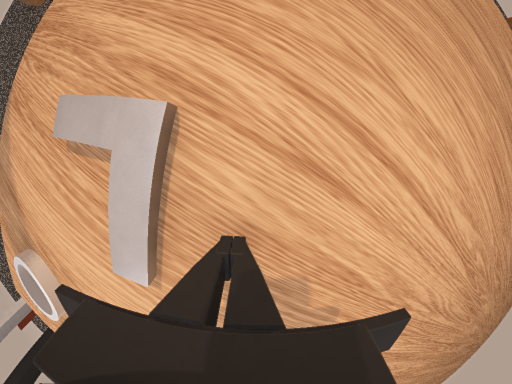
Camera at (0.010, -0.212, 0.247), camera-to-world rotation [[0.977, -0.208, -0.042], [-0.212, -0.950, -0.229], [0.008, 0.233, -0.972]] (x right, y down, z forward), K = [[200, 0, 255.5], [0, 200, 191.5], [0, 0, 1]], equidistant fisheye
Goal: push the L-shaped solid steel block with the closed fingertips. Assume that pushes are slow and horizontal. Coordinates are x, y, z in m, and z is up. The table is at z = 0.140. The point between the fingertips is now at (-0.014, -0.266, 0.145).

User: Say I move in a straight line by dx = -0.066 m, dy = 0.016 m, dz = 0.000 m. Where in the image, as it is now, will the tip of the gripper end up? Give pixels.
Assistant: (131, 239)

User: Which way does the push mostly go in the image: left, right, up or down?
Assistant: left

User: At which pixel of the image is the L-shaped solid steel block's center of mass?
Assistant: (113, 168)

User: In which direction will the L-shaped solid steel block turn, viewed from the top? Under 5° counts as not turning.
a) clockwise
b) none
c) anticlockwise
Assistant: a
